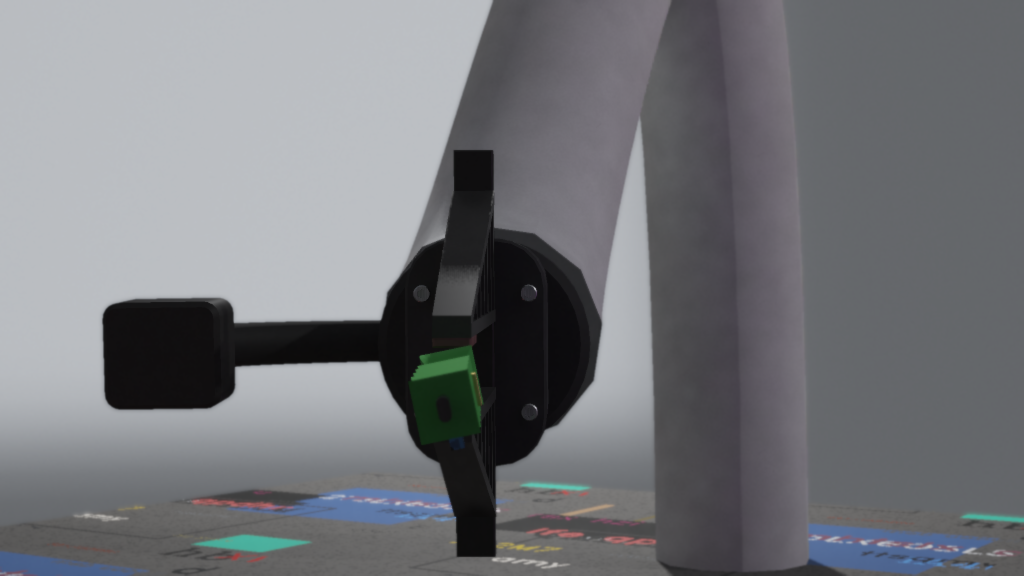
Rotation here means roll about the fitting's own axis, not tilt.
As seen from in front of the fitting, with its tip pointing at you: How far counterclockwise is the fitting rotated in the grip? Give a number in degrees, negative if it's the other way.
+11
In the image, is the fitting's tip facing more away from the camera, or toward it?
Toward
